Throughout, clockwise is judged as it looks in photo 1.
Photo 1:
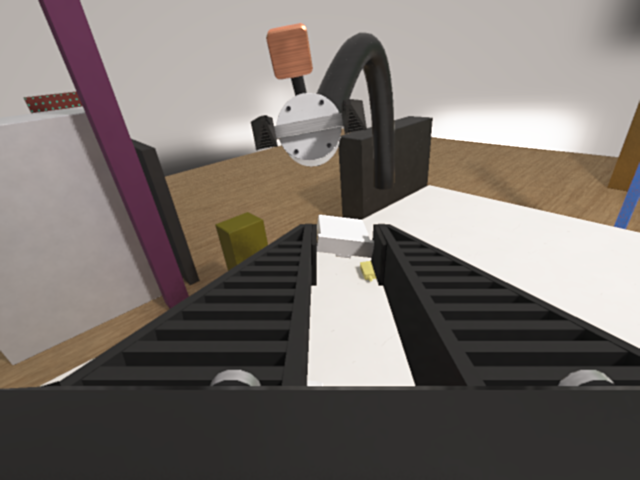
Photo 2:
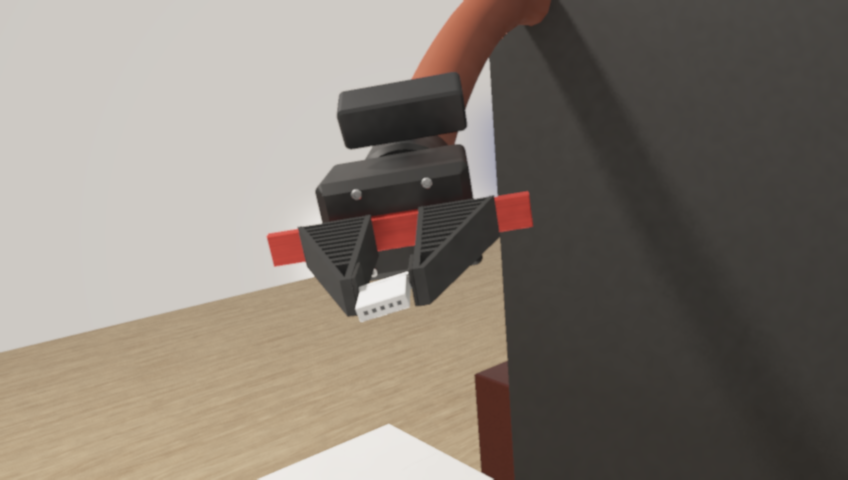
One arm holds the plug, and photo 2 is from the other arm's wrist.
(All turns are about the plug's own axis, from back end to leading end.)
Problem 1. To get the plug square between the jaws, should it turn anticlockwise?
Yes
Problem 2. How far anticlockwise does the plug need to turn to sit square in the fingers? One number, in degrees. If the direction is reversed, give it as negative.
+8
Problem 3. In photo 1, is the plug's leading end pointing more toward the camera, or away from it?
Away
